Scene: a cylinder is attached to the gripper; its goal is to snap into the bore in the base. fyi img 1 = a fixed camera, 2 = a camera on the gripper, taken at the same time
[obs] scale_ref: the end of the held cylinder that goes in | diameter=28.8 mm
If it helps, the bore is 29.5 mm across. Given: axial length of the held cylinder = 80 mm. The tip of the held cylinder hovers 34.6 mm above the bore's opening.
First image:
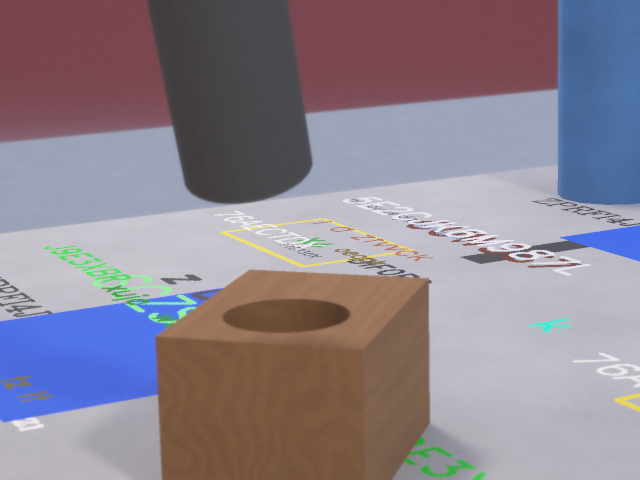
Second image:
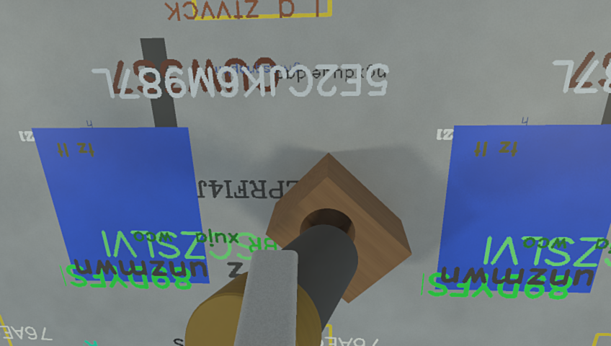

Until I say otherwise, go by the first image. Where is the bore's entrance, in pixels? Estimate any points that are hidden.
(286, 315)

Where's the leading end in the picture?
(248, 170)

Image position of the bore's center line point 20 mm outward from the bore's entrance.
(284, 229)

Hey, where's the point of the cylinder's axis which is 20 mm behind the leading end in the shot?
(233, 89)

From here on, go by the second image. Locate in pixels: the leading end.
(325, 256)

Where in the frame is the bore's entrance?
(327, 233)

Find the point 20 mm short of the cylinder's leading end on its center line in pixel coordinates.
(312, 272)

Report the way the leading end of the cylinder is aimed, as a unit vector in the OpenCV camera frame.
[0.32, -0.11, 0.94]

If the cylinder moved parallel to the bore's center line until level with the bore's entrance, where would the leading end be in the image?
(327, 219)

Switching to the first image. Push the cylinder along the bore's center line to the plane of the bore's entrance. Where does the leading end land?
(253, 320)

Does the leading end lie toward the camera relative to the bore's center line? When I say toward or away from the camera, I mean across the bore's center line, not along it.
Yes

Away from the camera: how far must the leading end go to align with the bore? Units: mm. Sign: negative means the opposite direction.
4

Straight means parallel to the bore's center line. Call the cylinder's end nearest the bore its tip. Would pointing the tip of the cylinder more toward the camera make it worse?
No

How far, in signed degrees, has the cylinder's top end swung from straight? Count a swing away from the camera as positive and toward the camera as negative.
-19°

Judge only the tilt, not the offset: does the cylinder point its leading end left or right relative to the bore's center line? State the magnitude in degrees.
Right, 7°

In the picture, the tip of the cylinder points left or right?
right
